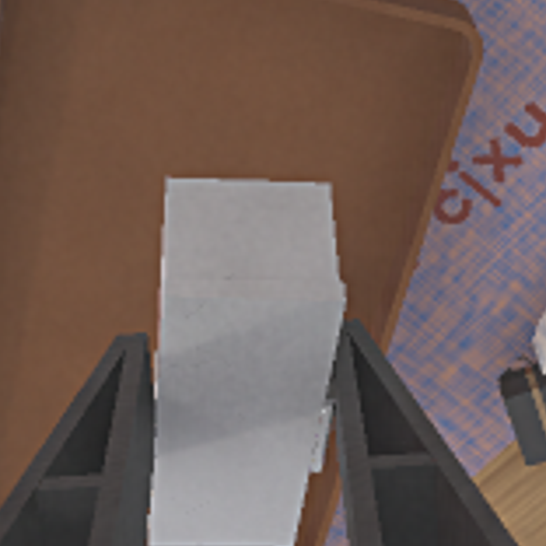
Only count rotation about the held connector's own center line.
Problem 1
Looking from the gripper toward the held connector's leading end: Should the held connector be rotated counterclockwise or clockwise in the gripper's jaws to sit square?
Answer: counterclockwise

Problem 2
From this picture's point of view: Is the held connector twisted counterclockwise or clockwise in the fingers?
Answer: clockwise

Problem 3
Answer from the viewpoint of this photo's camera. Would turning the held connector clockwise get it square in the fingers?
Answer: no
